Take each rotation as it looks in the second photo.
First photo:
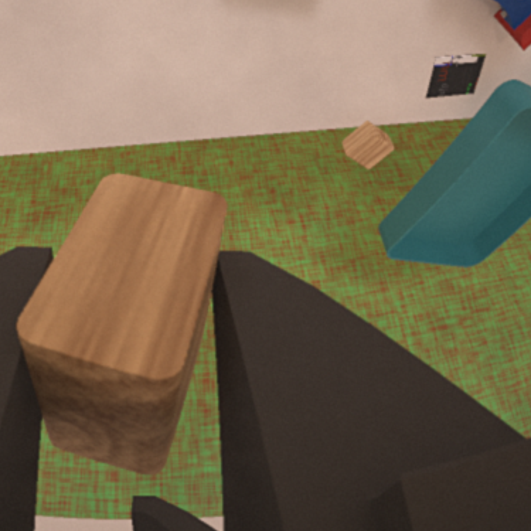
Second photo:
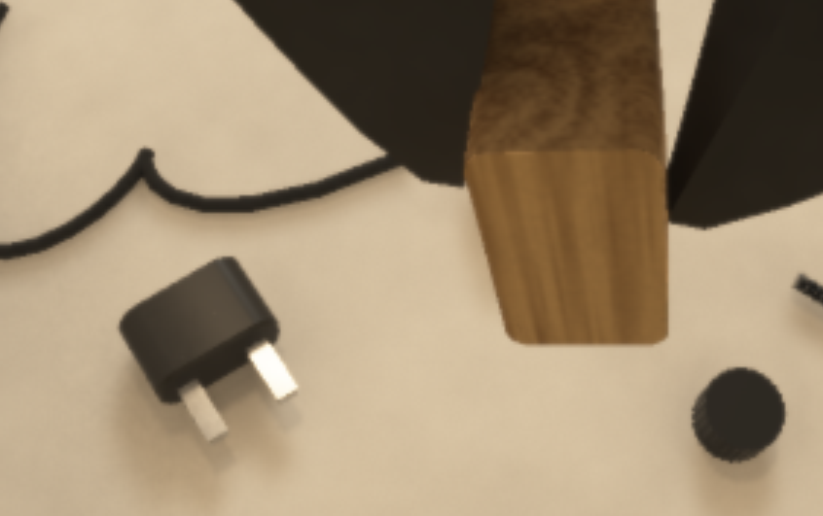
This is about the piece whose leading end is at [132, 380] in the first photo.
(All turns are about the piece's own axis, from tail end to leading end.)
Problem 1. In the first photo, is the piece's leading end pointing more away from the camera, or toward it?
Away

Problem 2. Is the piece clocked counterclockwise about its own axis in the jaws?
Yes
